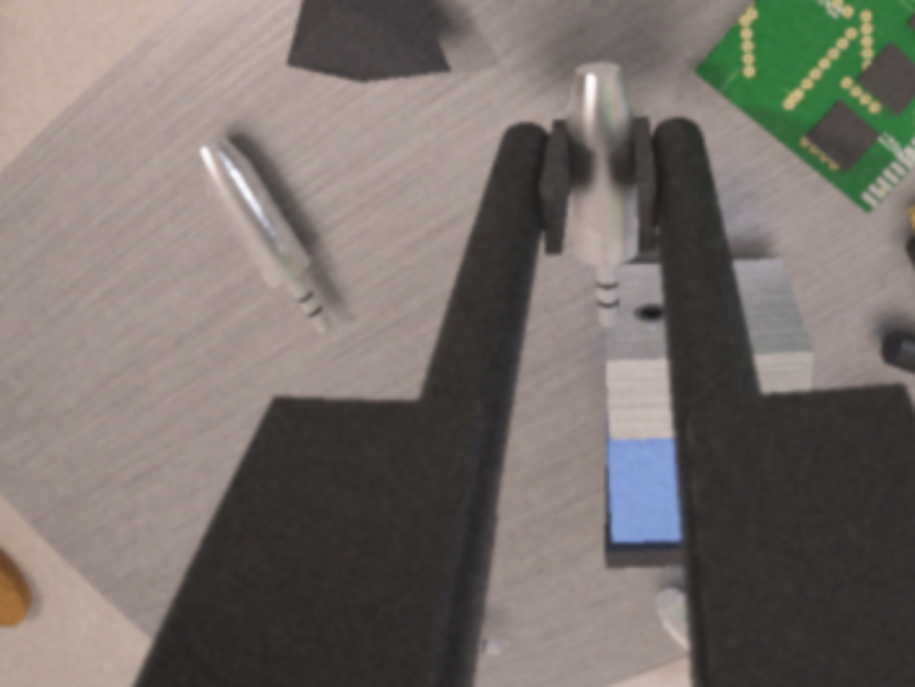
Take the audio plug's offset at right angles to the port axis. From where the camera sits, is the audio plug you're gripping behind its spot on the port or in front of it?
In front
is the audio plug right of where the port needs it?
no
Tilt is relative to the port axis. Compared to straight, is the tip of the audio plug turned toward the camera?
No
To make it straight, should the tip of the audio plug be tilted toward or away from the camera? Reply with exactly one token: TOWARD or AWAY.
TOWARD
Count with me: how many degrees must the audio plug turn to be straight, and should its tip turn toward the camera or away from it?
2 degrees, toward the camera.
